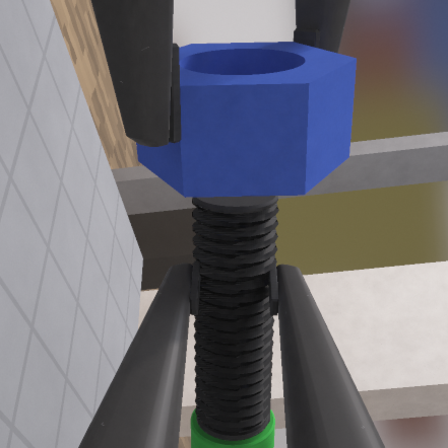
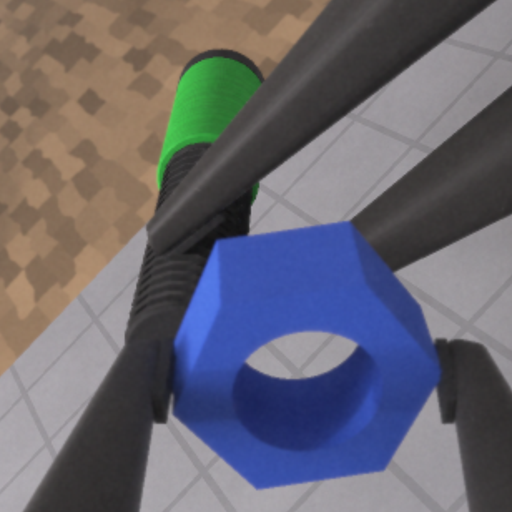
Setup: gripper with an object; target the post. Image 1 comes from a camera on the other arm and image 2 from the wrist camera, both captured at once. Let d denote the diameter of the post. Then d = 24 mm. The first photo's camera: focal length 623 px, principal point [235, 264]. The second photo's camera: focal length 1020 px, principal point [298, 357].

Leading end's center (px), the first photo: [243, 160]
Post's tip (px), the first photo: [235, 193]
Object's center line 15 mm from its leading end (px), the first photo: [242, 88]
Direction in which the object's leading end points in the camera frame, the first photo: [0.02, 0.87, 0.49]
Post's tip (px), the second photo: [180, 354]
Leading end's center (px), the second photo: [297, 323]
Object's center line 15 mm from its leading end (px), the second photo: [304, 374]
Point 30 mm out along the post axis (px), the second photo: [164, 455]
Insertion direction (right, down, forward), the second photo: [0.01, -0.61, 0.79]
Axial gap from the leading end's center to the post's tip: 17.2 mm
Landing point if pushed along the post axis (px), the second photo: [297, 271]
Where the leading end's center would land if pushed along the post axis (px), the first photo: [242, 236]
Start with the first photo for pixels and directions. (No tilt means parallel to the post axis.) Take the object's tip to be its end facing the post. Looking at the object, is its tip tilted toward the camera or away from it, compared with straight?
away
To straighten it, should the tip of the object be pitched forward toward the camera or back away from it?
The tip should be pitched forward toward the camera.
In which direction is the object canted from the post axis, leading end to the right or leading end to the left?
Right
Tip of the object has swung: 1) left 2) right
2
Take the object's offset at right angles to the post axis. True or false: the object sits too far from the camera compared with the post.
False
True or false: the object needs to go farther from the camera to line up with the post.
True
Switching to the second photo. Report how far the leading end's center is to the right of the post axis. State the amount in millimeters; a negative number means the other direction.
+21.5
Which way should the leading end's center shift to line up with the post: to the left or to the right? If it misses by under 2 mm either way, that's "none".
Left
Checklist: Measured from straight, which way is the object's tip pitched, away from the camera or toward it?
The tip is pitched 2° away from the camera.
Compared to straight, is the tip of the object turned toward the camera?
No
